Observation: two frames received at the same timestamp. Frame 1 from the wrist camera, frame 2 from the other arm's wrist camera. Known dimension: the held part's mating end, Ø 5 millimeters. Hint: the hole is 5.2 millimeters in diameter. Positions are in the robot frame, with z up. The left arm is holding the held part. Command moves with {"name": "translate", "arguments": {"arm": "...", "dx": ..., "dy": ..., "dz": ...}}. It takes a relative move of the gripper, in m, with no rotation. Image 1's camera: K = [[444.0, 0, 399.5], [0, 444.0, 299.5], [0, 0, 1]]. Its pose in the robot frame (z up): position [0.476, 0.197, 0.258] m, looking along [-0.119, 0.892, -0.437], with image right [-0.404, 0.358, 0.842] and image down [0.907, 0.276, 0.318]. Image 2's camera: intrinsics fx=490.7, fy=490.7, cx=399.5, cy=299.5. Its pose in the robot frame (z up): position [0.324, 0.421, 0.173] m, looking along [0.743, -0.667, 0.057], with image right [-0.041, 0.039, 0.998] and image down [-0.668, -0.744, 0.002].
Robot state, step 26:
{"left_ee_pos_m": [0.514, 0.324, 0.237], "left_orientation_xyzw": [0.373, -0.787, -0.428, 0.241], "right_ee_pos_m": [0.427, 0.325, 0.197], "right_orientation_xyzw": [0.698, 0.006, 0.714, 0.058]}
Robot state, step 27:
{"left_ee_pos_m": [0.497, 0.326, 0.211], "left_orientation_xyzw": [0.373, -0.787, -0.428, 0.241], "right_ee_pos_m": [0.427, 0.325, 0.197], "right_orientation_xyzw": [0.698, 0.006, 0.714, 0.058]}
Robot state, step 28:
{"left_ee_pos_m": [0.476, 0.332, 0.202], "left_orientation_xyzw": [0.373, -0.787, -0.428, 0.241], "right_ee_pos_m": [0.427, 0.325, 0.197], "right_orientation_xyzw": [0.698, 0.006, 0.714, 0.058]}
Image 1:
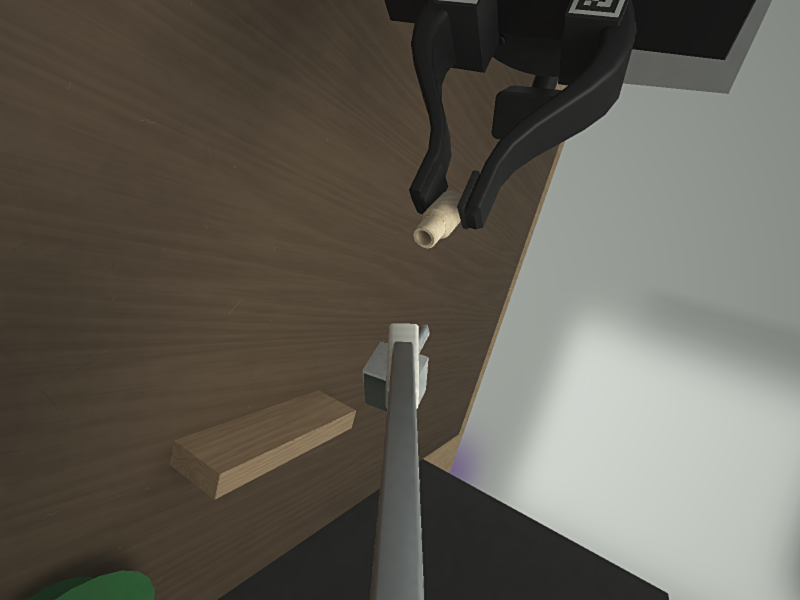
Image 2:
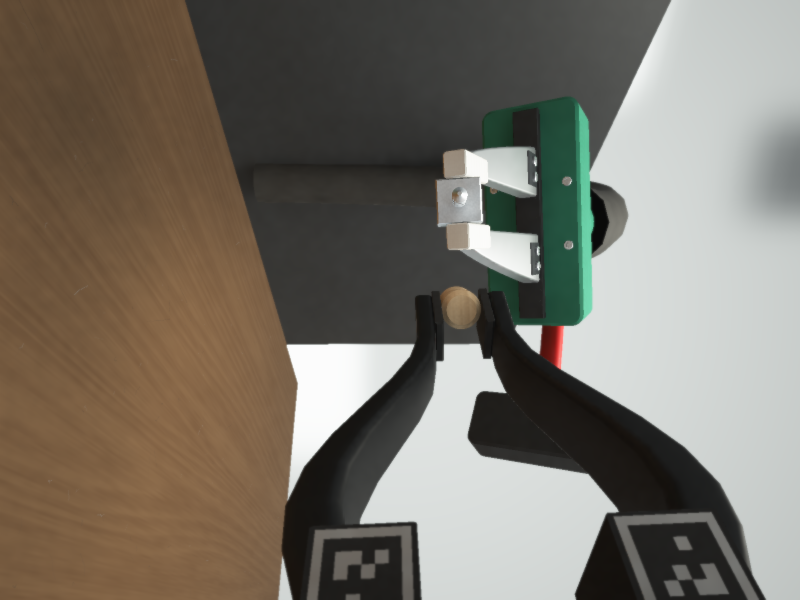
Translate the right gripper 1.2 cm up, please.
{"name": "translate", "arguments": {"arm": "right", "dx": 0.000, "dy": 0.000, "dz": 0.012}}

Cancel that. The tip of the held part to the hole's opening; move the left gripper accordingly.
{"name": "translate", "arguments": {"arm": "left", "dx": -0.023, "dy": -0.026, "dz": -0.002}}
